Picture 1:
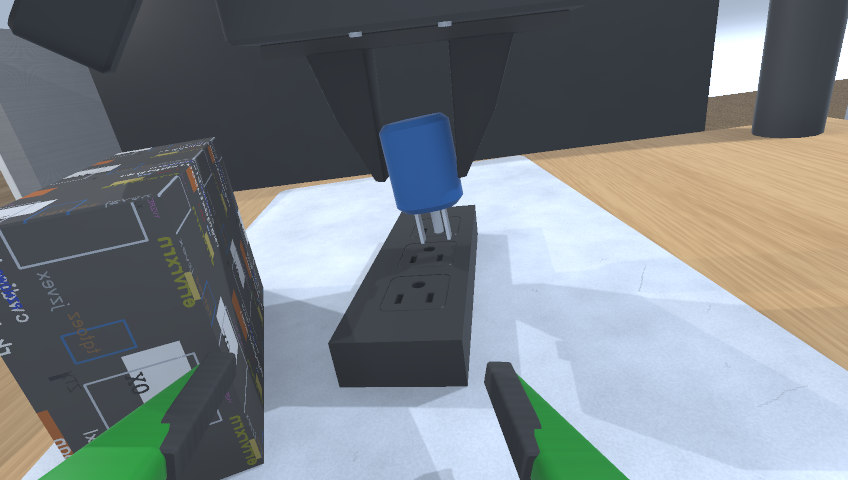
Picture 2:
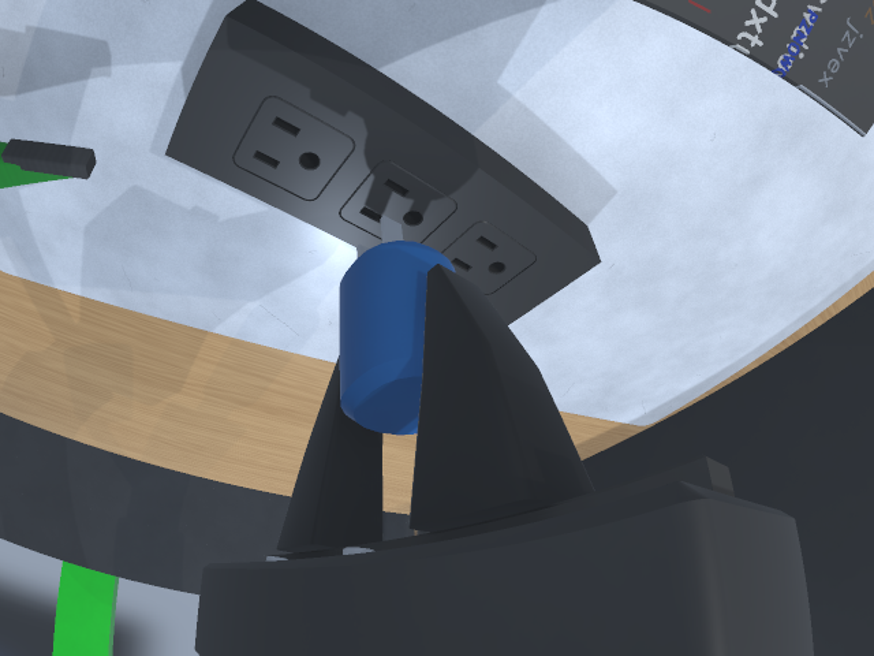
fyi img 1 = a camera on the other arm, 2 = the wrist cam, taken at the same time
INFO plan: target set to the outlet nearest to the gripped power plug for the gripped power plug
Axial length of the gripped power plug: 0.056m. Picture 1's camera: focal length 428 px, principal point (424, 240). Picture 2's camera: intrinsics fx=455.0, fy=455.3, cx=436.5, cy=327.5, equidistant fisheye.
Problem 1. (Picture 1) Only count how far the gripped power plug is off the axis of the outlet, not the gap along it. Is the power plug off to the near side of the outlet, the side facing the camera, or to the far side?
far
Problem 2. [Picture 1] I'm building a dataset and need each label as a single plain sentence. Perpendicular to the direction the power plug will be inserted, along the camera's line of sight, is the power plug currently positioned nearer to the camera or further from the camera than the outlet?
It is positioned further from the camera.
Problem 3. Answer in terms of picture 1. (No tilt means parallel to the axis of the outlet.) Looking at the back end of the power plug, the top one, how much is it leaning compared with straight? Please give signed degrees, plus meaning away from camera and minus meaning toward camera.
+4°
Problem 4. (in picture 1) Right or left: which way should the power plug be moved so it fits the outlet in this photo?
left
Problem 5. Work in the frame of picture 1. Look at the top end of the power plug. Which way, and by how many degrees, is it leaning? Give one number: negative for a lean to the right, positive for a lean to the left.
+5°
